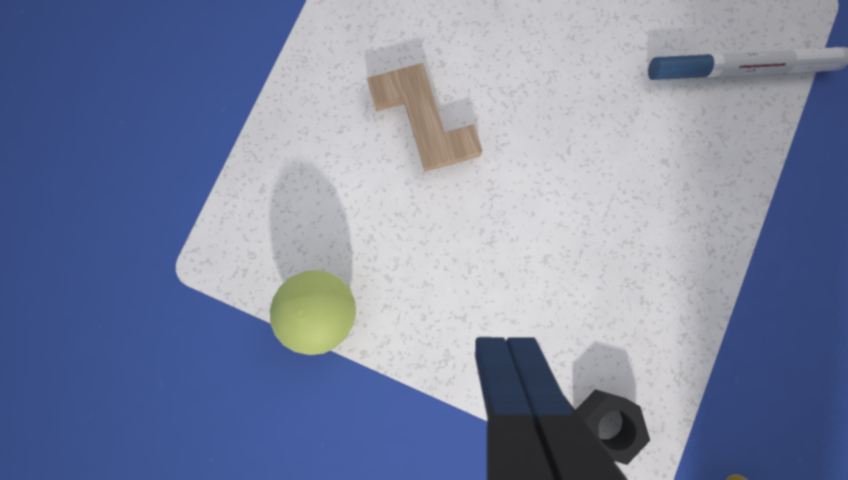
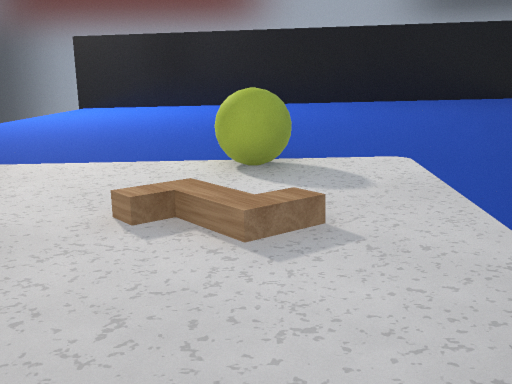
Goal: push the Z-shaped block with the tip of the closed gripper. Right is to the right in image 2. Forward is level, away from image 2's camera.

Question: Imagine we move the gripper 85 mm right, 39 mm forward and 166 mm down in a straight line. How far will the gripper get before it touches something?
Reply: About 156 mm
